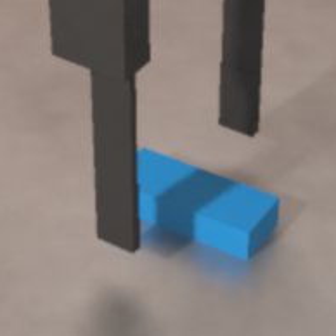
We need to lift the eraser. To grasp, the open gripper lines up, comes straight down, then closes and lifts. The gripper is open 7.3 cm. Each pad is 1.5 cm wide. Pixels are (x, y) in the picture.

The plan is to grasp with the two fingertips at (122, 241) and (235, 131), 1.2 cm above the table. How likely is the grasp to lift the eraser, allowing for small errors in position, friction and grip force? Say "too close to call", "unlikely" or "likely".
too close to call
